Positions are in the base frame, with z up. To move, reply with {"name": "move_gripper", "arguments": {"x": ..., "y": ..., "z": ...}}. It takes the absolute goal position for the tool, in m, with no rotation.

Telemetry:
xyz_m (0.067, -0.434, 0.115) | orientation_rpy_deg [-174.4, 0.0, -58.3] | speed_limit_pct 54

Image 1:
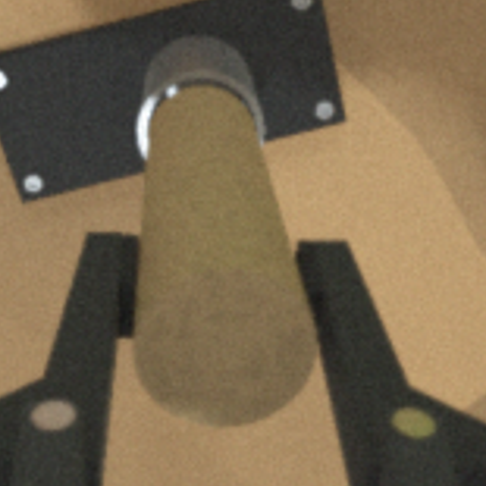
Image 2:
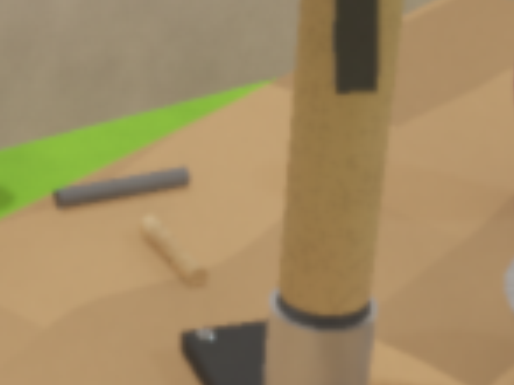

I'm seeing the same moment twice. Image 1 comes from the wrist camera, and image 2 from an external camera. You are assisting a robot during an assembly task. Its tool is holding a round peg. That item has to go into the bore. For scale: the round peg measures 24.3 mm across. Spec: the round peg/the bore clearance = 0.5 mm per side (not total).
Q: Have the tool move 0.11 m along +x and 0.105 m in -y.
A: {"name": "move_gripper", "arguments": {"x": 0.177, "y": -0.539, "z": 0.115}}
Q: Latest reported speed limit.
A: 54%
